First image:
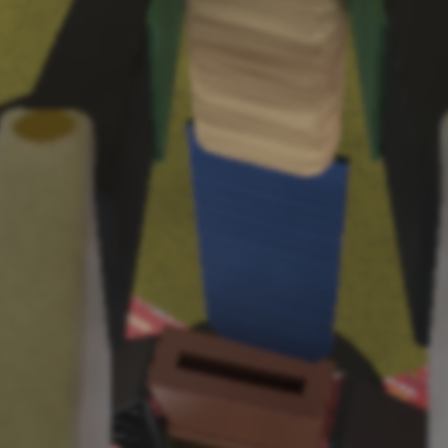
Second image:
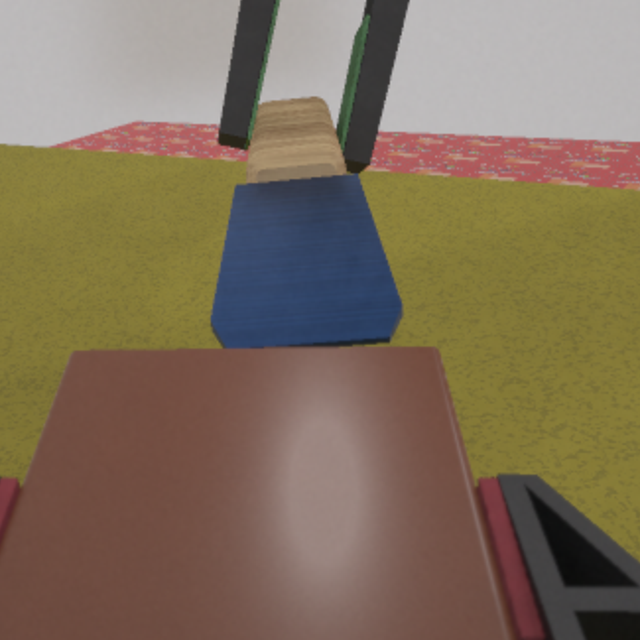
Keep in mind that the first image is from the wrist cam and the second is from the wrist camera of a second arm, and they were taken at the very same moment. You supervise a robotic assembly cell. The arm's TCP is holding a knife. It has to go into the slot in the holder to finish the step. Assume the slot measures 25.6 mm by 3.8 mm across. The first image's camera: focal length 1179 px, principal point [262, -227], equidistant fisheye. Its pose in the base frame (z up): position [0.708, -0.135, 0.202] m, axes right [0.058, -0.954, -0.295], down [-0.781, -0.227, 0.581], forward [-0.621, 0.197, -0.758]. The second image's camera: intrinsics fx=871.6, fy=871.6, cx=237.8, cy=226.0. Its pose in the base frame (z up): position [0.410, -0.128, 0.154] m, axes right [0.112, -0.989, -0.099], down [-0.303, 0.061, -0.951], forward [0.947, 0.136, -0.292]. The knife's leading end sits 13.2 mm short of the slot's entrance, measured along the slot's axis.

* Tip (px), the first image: [269, 350]
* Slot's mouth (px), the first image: [240, 373]
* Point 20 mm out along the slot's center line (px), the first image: [234, 348]
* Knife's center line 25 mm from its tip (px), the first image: [268, 291]
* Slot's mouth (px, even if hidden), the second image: [254, 401]
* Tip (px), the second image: [308, 346]
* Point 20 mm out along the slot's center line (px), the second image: [260, 293]
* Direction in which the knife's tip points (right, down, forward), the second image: [-0.05, 0.31, -0.95]
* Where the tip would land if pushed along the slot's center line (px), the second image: [311, 424]
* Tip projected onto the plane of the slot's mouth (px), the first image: [271, 366]
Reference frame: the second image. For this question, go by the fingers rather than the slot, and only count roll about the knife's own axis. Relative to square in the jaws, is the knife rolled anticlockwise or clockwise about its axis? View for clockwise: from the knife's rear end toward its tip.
Clockwise
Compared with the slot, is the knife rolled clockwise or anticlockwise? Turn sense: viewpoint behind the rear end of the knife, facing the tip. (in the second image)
Clockwise
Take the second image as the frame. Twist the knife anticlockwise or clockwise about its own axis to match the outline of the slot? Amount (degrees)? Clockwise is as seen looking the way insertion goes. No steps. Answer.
Anticlockwise, 4°
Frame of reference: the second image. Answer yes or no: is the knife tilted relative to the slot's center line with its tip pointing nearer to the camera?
Yes
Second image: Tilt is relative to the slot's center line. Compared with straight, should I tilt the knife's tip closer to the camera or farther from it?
Farther from the camera.
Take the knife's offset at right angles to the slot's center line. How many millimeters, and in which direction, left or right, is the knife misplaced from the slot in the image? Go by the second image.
5.6 mm, right
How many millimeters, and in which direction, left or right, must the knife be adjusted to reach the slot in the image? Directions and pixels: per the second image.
5.6 mm, left
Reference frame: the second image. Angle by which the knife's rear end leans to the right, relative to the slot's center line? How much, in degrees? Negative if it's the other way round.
0
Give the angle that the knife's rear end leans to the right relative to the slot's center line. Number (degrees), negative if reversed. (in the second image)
0
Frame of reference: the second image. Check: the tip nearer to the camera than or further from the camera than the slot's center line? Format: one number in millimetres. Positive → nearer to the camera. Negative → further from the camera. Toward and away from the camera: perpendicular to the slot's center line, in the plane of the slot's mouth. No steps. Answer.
-2.7
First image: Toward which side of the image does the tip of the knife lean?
Left
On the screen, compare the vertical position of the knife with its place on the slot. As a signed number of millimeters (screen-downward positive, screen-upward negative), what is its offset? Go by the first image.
-1.5 mm
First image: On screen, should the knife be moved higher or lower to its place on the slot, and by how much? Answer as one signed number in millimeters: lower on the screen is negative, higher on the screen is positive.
-1.5 mm
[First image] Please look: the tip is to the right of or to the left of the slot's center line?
Right
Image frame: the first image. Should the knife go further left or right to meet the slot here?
left
